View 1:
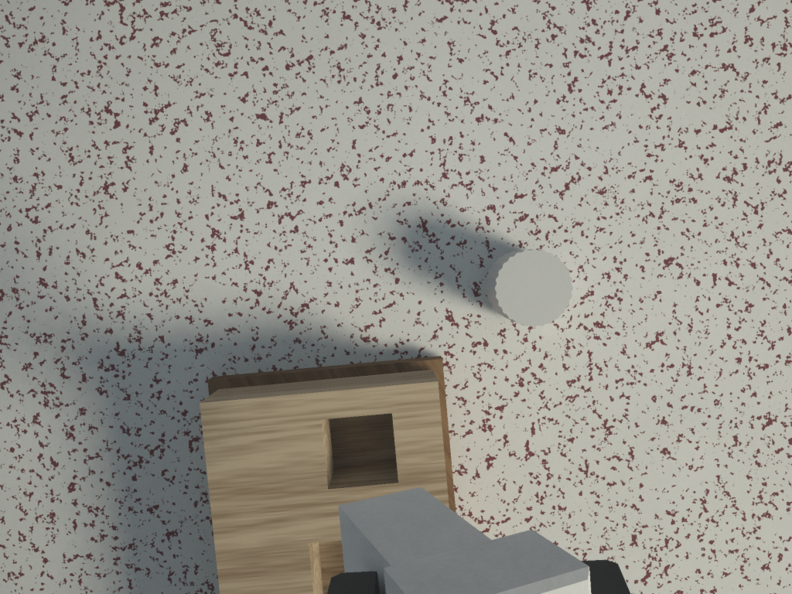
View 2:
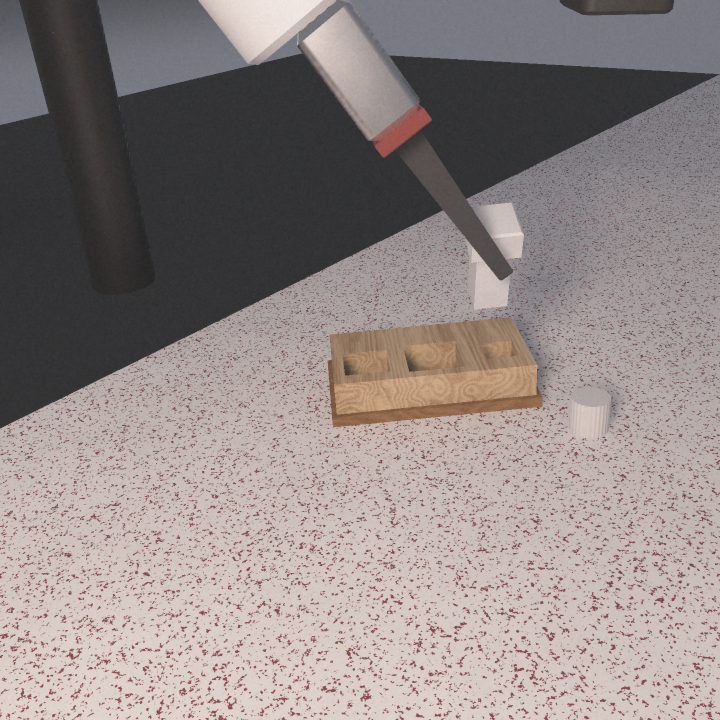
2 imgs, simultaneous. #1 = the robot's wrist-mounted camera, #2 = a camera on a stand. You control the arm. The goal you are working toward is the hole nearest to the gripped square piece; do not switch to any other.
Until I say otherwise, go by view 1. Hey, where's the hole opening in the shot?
(360, 451)
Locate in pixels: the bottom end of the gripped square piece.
(383, 538)
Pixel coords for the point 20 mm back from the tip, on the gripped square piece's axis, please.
(427, 584)
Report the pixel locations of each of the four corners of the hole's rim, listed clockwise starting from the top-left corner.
(321, 419), (392, 413), (398, 482), (328, 489)
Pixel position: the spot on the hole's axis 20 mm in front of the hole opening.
(355, 478)
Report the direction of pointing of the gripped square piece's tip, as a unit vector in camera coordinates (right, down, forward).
[-0.36, -0.03, 0.93]
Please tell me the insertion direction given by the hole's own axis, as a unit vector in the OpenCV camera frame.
[-0.01, -0.05, 1.00]
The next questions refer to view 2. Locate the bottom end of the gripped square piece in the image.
(487, 296)
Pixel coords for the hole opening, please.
(499, 349)
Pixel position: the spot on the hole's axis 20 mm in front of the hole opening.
(499, 314)
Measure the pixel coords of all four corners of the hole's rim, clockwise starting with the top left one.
(480, 343), (511, 340), (519, 355), (486, 358)
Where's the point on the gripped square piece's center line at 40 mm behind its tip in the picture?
(492, 233)
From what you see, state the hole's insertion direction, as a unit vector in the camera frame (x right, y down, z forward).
[0.07, 0.88, 0.48]
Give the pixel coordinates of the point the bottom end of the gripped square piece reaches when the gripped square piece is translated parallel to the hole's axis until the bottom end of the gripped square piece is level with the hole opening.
(486, 355)
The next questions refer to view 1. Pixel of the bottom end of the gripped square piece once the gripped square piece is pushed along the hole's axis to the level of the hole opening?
(385, 481)
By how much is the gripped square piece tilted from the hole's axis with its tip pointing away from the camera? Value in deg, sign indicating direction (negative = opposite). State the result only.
3
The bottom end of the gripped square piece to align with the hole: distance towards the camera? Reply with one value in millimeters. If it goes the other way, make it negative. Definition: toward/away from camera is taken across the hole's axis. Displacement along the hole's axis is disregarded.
6
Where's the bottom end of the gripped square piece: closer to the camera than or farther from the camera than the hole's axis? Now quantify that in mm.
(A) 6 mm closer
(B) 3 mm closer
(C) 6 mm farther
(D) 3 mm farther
C
